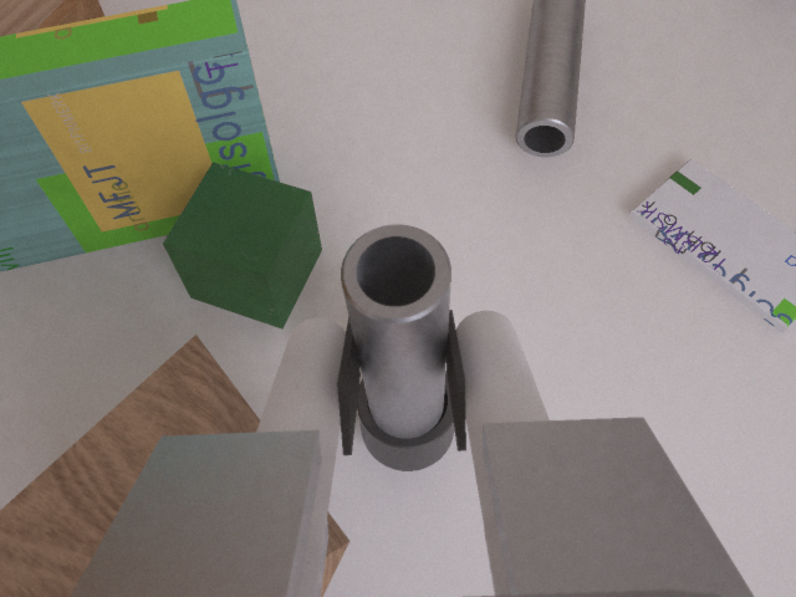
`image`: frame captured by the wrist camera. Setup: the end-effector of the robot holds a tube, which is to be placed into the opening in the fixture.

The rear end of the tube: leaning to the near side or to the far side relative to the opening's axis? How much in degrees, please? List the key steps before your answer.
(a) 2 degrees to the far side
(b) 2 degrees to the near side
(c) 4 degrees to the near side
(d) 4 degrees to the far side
Tip at (406, 402)
50 mm back along its center line: (400, 324)
If it were straight, that would be at (405, 309)
The difference has a component of 14.5 px to the near side
At about 4.49 px/mm, that's 14.5 / 4.49 = 3.2 mm
Its rear end leans asin(3.2 / 50) = 4° that way, so its tip points to the far side
Answer: c

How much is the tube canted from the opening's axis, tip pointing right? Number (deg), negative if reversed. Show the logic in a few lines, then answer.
Tip at (406, 402)
50 mm back along its center line: (400, 324)
If it were straight, that would be at (405, 309)
The difference has a component of 5.1 px left
At about 5.07 px/mm, that's 5.1 / 5.07 = 1.0 mm
Its rear end leans asin(1.0 / 50) = 1° that way, so its tip points right
Answer: 1

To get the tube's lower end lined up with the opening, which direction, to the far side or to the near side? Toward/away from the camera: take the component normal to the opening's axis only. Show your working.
Tip at (406, 402), opening at (407, 399)
Gap along the axis ≈ 2.4 mm
Pushed straight in, it lands at (406, 405)
Its miss has a component of 6.6 px to the near side
Scale that way ≈ 3.64 px/mm
Offset = 6.6 / 3.64 = 1.8 mm
Answer: far side
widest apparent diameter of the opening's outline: 81 px
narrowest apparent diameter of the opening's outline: 75 px
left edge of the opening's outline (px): (367, 399)
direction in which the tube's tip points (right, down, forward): [0.04, 0.42, 0.91]
